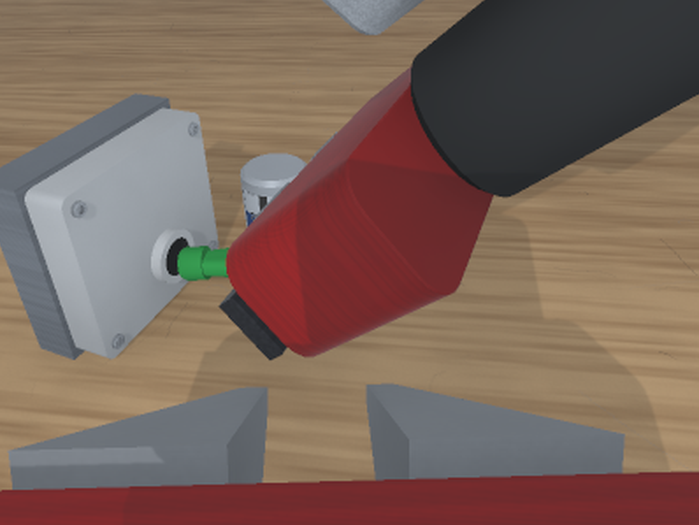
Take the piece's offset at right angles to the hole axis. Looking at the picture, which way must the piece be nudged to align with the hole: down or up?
Up

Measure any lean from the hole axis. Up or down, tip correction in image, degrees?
Up 16°

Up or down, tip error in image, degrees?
Down 16°

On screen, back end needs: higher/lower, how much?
Lower, 16°

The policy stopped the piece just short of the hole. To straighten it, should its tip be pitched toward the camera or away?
Its tip should be pitched away from the camera.

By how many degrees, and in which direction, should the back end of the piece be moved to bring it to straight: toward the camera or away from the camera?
8°, toward the camera

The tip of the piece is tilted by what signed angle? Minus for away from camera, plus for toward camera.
+8°
